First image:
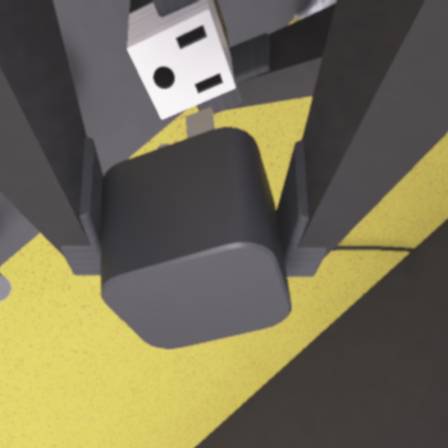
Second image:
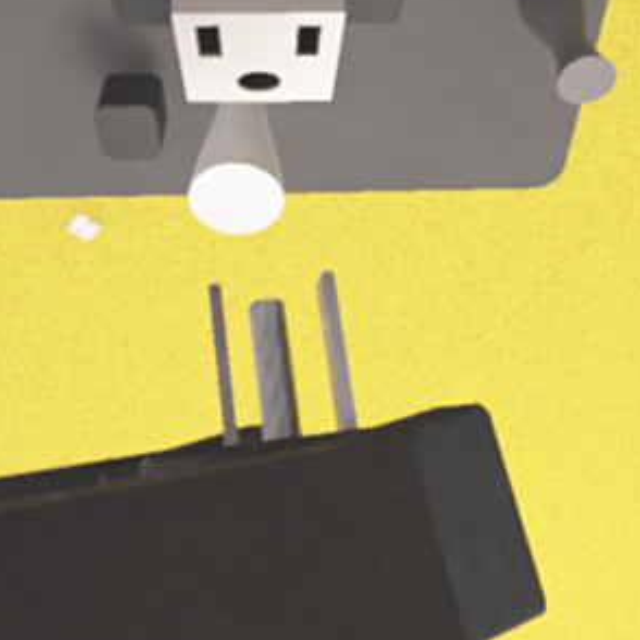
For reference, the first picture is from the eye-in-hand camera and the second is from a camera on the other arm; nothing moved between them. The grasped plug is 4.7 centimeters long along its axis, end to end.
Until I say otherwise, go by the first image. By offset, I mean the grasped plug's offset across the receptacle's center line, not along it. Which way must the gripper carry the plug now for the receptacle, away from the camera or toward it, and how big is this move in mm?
Toward the camera, 0.7 mm.
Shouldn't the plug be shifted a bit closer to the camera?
Yes
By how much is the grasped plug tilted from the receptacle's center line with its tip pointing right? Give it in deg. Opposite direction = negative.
-1
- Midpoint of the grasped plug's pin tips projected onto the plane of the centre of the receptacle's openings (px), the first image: (184, 71)
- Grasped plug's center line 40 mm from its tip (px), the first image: (198, 277)
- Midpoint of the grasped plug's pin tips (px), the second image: (267, 291)
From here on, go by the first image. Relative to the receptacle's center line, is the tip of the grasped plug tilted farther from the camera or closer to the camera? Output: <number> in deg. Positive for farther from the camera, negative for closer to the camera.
-6
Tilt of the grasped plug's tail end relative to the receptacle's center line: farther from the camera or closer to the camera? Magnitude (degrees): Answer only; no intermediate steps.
Farther, 6 degrees
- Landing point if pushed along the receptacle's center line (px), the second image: (264, 61)
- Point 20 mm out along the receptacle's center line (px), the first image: (185, 111)
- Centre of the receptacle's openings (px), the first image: (183, 69)
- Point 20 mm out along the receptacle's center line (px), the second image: (260, 201)
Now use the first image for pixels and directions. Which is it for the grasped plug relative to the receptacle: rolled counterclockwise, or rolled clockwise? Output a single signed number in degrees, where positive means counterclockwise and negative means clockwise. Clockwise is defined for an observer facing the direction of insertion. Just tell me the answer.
-2
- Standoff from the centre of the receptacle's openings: 31.6 mm
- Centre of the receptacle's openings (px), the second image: (258, 61)
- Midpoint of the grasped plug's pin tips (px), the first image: (188, 142)
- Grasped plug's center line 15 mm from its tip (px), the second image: (284, 418)
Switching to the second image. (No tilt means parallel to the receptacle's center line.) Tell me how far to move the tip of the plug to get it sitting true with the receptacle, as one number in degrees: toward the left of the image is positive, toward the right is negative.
-6°
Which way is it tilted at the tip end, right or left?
left
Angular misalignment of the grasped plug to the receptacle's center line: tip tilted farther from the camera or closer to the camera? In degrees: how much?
Closer, 1 degree
